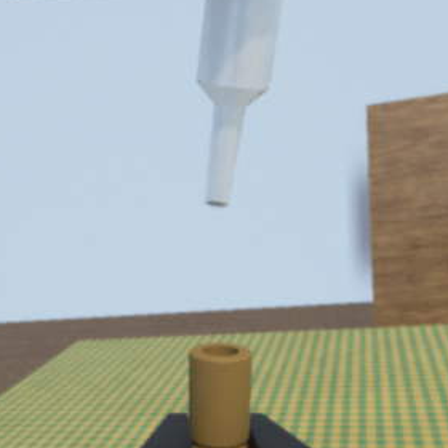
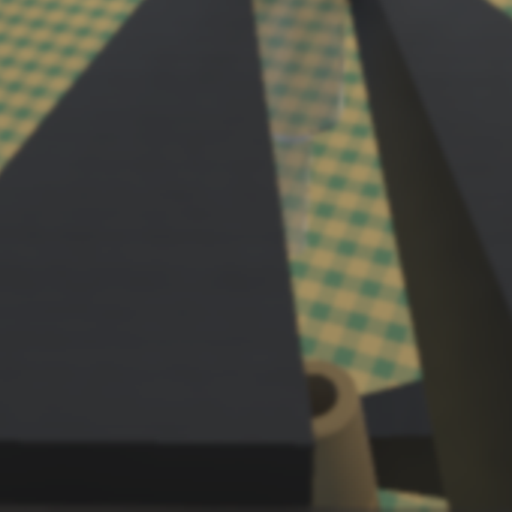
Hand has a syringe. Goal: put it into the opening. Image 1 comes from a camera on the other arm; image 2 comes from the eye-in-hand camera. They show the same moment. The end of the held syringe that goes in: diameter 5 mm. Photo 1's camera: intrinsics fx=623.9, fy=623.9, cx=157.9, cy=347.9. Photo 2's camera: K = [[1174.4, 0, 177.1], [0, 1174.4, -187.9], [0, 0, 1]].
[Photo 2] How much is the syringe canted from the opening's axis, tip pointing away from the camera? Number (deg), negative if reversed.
-3
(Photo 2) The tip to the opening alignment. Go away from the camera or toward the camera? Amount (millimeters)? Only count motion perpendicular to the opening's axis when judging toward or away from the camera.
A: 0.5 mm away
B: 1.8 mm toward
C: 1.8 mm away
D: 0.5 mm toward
C
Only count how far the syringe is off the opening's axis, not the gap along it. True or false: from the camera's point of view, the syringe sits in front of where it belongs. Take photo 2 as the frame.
True
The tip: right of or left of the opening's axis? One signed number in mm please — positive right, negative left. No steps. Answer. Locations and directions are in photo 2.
+1.1
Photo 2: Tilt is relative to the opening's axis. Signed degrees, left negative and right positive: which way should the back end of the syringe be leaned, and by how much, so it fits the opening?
-11°
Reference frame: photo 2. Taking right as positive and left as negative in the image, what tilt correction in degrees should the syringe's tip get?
11°
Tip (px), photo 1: (216, 203)
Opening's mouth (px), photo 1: (220, 350)
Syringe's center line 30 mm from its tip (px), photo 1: (243, 5)
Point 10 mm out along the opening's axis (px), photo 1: (222, 297)
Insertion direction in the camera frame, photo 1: [0.00, 0.96, 0.28]
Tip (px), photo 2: (288, 244)
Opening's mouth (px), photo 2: (311, 395)
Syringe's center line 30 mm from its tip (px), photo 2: (293, 19)
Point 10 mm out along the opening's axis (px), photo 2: (299, 338)
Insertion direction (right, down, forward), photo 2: [0.20, 0.90, 0.38]
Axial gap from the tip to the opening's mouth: 26.8 mm
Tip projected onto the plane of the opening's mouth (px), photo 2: (322, 405)
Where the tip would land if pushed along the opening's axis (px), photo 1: (213, 353)
